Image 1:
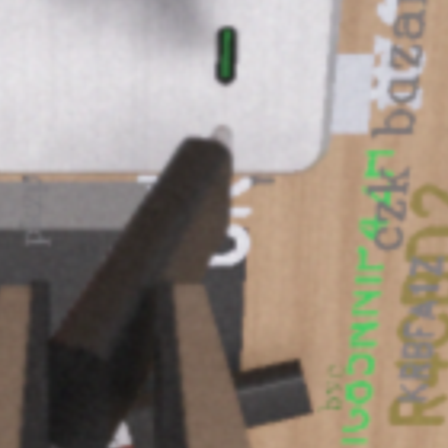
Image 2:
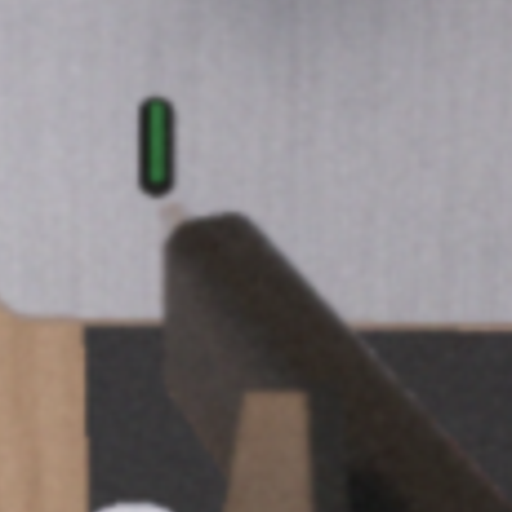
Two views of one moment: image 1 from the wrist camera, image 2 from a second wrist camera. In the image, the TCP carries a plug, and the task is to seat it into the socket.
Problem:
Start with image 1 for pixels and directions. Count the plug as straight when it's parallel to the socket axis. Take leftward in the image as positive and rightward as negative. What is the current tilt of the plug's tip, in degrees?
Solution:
-21°

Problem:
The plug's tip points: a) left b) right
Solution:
b

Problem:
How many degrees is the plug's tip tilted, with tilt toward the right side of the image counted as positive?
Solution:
21°

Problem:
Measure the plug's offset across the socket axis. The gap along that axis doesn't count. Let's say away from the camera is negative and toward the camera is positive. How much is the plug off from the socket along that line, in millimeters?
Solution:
-2.1 mm

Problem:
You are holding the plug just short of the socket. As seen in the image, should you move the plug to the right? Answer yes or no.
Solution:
Yes

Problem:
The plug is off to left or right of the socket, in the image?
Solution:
Left
